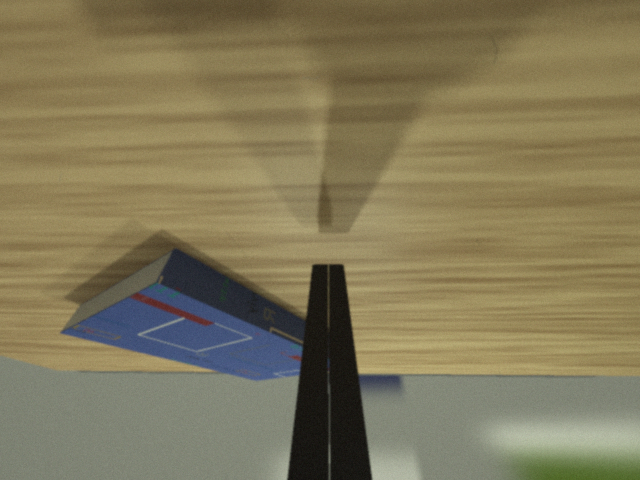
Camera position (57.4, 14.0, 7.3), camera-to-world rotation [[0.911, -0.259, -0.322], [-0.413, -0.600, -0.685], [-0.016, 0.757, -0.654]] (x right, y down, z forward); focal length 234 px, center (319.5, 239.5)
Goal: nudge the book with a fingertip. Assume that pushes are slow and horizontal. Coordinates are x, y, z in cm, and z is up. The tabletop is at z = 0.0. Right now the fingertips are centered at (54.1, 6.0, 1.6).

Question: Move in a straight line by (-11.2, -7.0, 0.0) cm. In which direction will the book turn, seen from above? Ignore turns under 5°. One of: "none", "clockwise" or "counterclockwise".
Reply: none

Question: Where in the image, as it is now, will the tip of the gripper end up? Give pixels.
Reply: (232, 345)

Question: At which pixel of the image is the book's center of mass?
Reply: (232, 340)

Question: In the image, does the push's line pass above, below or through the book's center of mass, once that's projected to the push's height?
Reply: Through it
